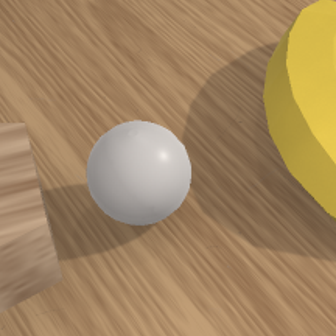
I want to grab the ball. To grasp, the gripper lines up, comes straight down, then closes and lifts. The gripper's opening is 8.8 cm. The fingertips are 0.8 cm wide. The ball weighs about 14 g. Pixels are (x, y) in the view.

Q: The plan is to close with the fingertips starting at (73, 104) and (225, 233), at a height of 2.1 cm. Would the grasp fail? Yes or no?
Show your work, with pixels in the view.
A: Way in: clear.
The fingers overlap it by 1.4 cm from their tips.
Width at the pads: 3.4 cm
Once gripped, the pads press on it about 10° from head-on.
Weight: about 14 g
Center of mass: (139, 173), 0.2 cm horizontally from the middle of where it's gripped
The pads can hold that.
Answer: No
